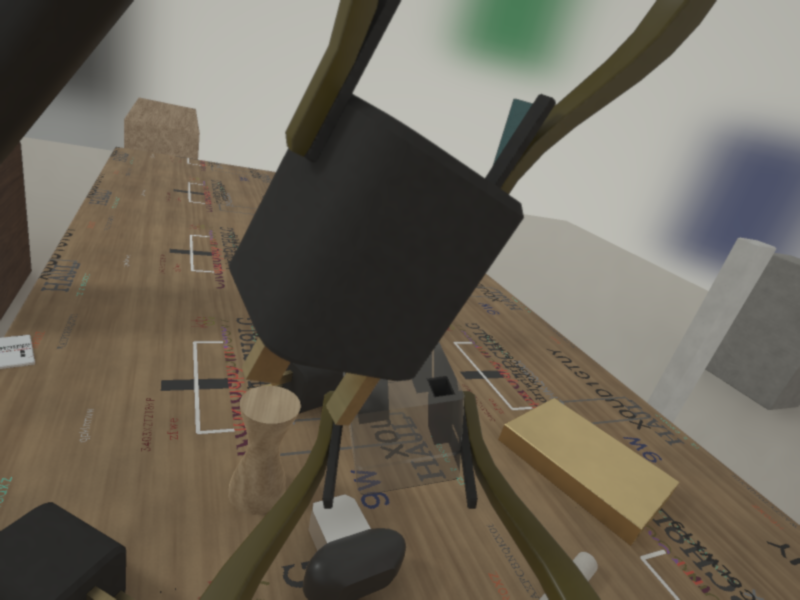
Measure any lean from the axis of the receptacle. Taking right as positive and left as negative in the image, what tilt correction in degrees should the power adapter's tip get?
34°
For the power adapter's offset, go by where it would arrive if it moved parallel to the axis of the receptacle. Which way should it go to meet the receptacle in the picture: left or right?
Right
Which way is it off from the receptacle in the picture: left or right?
Left
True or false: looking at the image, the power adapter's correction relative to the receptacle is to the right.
True
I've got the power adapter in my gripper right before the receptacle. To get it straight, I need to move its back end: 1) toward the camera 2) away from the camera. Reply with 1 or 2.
1
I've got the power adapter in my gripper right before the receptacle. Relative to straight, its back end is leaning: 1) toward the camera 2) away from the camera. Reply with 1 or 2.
2
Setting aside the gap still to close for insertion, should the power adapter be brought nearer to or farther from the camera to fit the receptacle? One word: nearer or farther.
farther
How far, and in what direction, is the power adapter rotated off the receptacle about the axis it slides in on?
20 degrees counterclockwise
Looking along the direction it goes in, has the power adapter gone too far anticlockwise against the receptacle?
Yes
